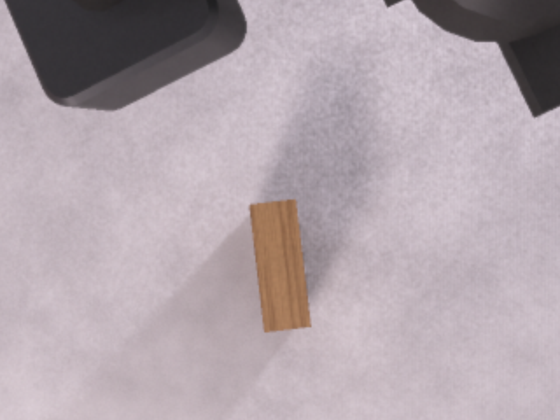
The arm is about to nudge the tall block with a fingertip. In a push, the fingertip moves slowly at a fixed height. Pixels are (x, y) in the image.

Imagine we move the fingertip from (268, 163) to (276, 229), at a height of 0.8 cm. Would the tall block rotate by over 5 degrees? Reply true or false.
false
